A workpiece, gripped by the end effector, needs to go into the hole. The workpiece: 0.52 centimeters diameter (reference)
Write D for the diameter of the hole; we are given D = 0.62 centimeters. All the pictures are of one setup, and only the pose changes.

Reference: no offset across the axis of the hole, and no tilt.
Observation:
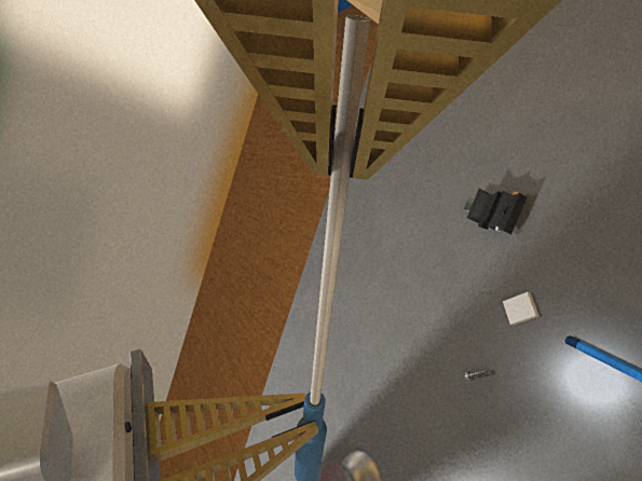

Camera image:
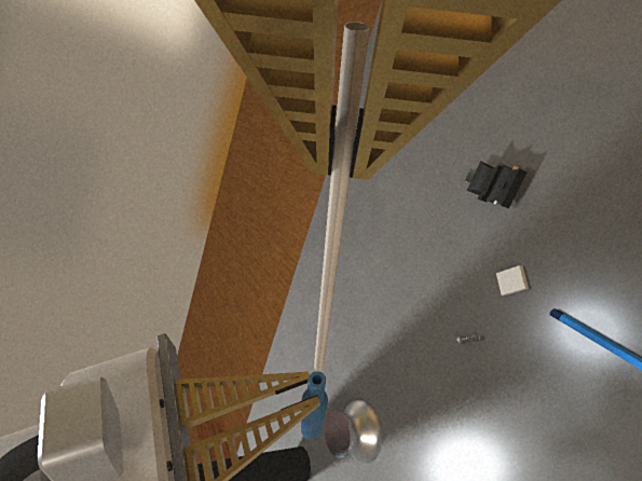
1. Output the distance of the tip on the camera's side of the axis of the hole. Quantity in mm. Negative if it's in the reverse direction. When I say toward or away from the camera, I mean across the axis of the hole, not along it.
2
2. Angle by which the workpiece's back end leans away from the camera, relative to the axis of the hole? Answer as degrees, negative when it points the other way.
0
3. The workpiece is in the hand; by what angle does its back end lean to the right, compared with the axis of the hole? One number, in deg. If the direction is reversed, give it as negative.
0
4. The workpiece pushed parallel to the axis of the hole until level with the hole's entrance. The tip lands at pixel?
(316, 383)
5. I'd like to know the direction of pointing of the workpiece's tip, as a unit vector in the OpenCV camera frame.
[-0.07, 0.63, 0.78]

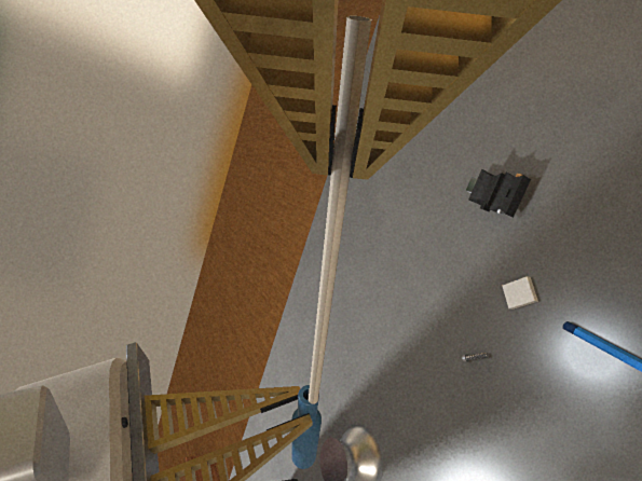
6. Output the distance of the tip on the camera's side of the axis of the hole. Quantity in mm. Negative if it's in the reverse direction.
2
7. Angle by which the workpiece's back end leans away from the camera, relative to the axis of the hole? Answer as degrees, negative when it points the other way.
4
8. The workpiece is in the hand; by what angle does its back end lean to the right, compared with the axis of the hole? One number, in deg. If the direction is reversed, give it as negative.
1
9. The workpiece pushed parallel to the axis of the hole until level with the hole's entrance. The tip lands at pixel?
(313, 399)
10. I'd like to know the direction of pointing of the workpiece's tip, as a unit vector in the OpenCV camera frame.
[-0.09, 0.73, 0.68]

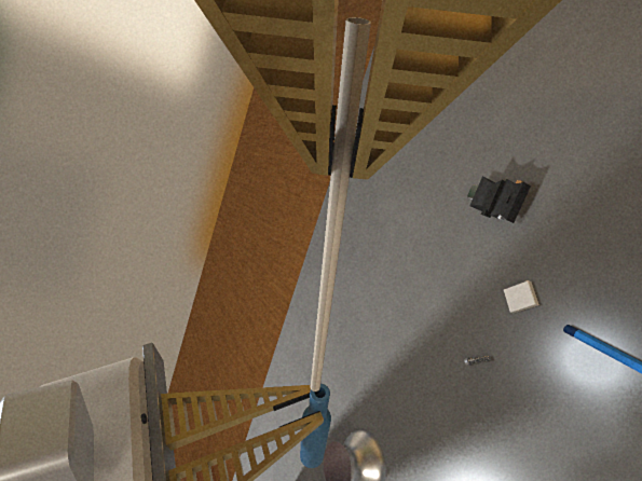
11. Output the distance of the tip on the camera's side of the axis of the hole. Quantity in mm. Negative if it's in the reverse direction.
0
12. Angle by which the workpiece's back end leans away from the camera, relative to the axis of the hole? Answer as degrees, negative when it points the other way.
0
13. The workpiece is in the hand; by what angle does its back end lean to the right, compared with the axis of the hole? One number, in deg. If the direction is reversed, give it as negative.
0
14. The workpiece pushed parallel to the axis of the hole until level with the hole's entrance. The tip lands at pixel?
(314, 391)
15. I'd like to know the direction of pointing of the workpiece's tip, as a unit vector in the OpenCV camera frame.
[-0.09, 0.69, 0.72]

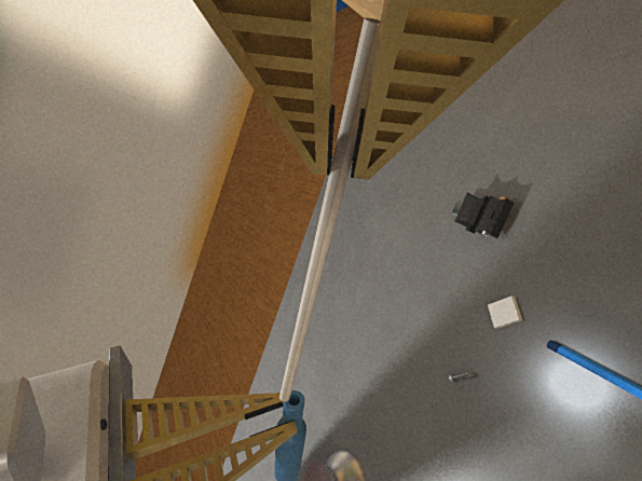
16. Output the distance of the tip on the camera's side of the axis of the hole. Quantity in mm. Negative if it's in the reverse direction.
0
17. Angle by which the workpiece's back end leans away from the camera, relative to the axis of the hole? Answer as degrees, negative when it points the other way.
0
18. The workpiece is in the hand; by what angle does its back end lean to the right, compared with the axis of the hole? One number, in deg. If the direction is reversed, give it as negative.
5
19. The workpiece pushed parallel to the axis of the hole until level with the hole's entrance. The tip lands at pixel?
(284, 399)
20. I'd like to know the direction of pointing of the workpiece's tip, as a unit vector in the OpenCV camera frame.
[-0.20, 0.72, 0.67]

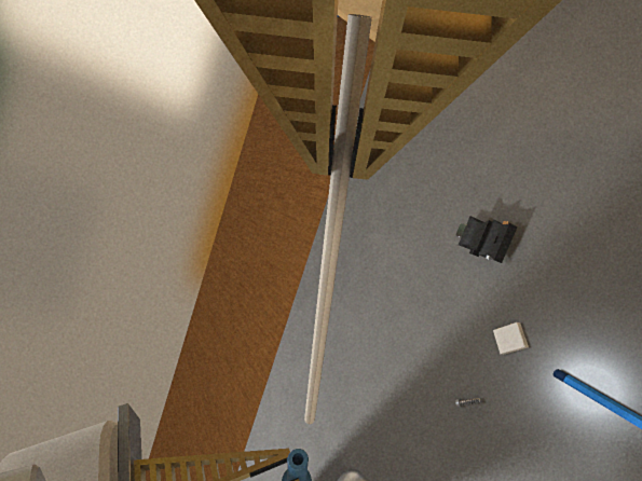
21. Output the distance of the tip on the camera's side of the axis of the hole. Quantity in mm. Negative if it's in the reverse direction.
-9
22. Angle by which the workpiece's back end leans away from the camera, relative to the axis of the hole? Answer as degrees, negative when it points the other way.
4
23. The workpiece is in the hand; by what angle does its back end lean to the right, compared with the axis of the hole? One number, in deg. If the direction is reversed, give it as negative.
1
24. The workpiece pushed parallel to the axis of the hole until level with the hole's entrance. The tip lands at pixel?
(307, 441)
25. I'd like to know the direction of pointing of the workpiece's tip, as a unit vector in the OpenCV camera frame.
[-0.10, 0.78, 0.62]
